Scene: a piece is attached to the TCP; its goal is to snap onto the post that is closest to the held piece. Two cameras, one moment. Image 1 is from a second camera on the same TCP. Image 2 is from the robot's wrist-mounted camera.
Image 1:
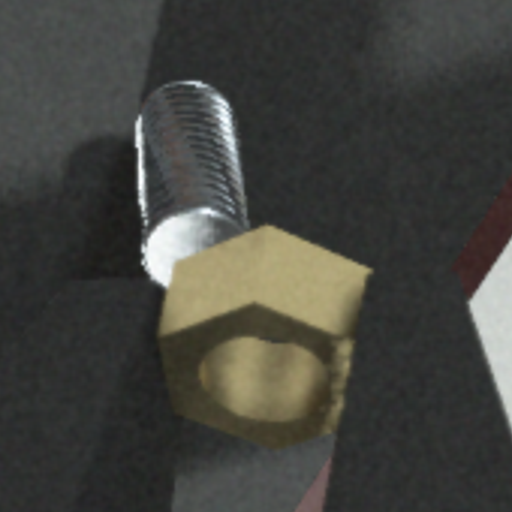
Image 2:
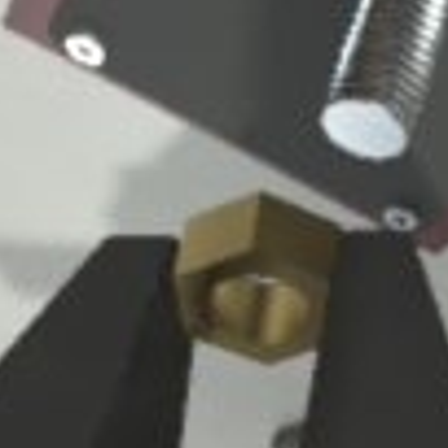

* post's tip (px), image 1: (197, 254)
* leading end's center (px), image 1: (278, 302)
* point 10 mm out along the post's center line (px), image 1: (202, 322)
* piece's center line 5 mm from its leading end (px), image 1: (271, 347)
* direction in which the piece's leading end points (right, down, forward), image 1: [0.01, -0.79, 0.61]
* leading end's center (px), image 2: (269, 250)
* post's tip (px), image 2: (364, 130)
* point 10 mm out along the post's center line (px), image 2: (338, 204)
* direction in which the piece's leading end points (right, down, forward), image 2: [0.01, -0.79, 0.61]
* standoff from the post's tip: 14 mm
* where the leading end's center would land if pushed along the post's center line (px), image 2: (309, 145)
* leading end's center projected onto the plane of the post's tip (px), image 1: (265, 205)

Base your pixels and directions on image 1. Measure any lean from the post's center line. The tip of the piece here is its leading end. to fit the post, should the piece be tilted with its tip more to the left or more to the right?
left

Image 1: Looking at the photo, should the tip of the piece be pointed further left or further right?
It should be pointed further left.

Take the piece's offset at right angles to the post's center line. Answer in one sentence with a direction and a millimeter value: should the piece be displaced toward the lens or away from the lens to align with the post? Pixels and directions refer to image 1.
It should be displaced 5 mm away from the lens.

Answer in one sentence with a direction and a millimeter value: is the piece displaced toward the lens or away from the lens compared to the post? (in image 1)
It is displaced 5 mm toward the lens.

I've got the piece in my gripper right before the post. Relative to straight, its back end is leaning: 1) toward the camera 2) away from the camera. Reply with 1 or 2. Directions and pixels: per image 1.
2

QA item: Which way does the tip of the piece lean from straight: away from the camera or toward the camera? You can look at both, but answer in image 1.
The tip leans 10.0° toward the camera.

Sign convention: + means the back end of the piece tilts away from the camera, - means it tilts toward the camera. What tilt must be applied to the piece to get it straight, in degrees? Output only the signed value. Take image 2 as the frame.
+12.8

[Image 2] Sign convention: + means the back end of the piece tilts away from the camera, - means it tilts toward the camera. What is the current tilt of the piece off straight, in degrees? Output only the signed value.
-12.8
